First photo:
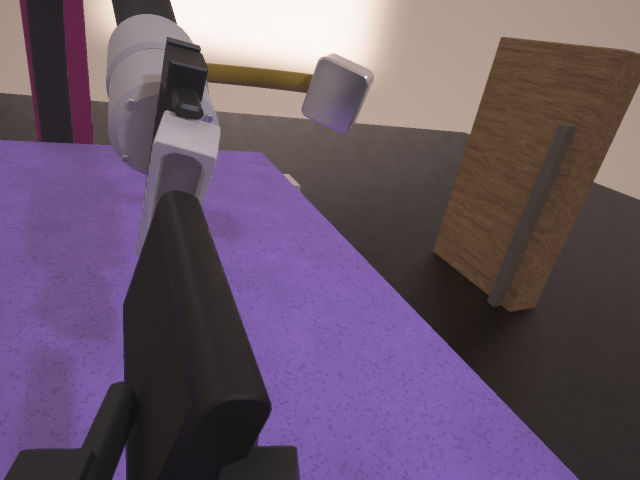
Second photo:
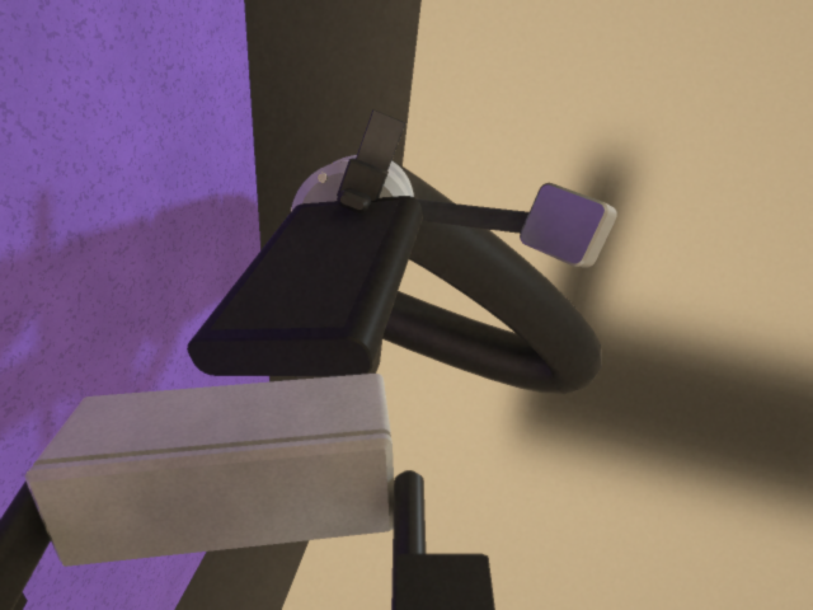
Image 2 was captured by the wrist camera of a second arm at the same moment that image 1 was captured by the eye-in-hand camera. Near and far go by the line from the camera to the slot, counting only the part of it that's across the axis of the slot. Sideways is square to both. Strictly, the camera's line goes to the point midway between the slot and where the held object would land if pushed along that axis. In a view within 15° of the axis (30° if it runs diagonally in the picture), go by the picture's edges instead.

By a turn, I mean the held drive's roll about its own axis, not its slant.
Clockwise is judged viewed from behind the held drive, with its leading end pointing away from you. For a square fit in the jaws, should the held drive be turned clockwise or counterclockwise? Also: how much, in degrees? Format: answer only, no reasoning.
counterclockwise, 29°

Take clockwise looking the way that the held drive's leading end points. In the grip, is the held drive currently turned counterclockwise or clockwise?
clockwise

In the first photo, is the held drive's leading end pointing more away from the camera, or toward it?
away

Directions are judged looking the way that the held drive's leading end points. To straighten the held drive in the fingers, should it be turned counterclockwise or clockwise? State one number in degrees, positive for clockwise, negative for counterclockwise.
-29

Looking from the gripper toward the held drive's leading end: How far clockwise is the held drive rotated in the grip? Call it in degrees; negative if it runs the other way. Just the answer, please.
29
